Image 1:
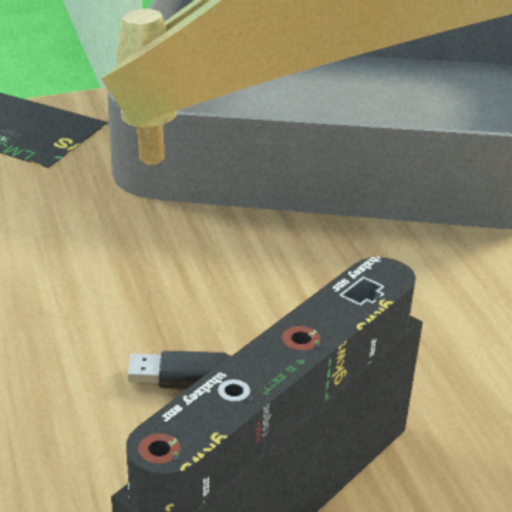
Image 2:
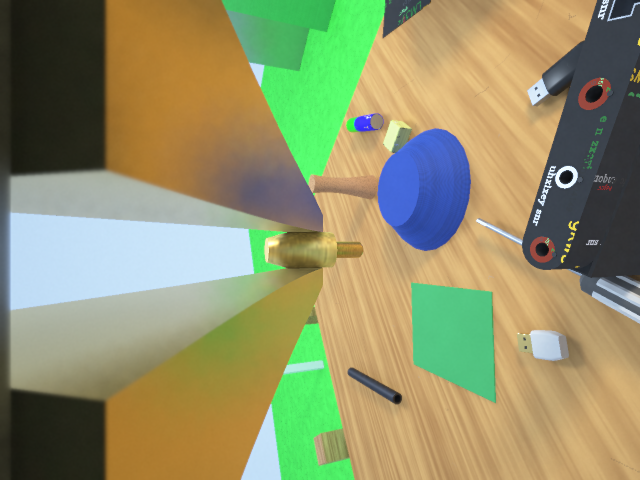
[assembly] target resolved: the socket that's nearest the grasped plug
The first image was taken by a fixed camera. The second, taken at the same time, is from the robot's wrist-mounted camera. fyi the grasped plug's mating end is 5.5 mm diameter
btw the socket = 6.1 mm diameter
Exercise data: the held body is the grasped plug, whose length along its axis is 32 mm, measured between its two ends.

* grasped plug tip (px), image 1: (152, 160)
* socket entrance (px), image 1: (159, 448)
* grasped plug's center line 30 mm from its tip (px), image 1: (143, 28)
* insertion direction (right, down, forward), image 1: [0.06, 0.77, 0.63]
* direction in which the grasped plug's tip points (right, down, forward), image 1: [0.09, 0.79, 0.61]
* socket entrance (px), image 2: (542, 249)
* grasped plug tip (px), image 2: (360, 249)
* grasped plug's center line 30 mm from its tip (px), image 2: (274, 250)
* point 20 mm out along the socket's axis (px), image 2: (507, 250)
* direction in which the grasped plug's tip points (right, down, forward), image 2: [0.95, 0.00, 0.32]
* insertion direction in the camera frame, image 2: [0.94, -0.01, 0.35]
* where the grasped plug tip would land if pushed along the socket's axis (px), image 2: (542, 247)
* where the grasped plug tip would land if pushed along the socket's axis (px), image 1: (161, 445)
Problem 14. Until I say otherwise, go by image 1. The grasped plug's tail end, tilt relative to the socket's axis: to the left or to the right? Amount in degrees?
left, 2 degrees
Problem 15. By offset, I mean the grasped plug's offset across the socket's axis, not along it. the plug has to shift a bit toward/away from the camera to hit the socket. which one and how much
toward, 1 mm
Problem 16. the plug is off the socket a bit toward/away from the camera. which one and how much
away, 1 mm
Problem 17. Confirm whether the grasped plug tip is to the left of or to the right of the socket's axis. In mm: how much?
right, 1 mm
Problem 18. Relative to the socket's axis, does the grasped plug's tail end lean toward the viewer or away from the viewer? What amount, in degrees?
away, 1 degree
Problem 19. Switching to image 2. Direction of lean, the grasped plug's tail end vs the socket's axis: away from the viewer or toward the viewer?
away
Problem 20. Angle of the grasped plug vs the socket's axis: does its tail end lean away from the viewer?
yes
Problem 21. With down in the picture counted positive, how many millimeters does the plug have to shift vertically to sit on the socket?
1 mm
